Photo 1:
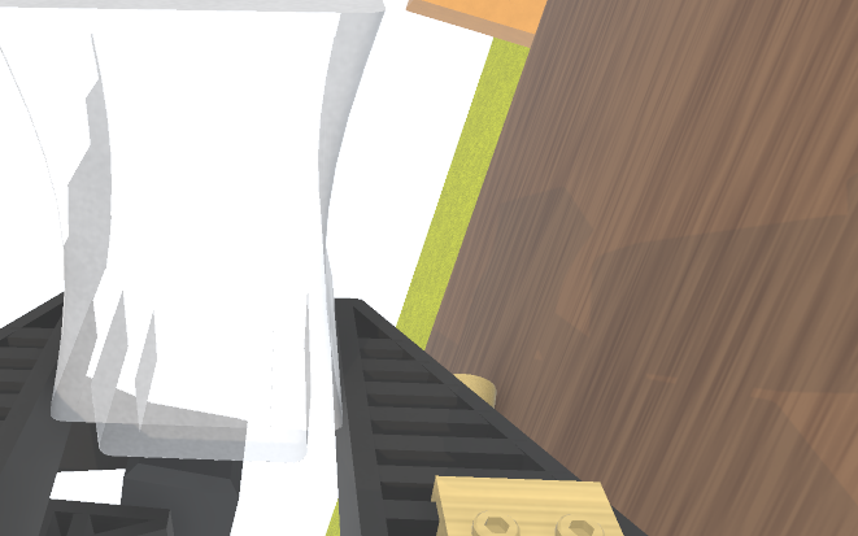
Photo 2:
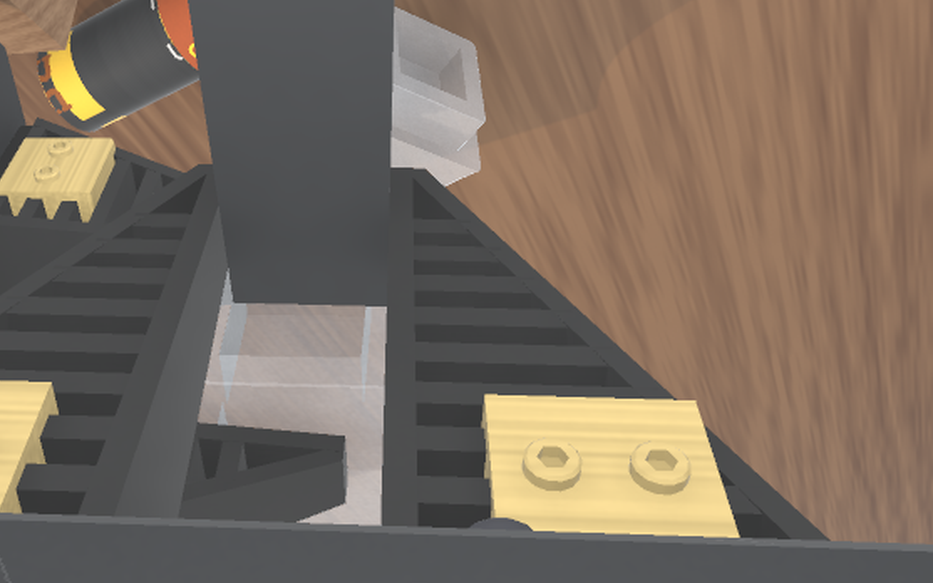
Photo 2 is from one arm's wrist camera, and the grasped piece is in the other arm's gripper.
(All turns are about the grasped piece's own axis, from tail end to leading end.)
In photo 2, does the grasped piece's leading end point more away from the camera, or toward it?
toward
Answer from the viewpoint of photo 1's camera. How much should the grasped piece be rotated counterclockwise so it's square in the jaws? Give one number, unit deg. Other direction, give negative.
0.0
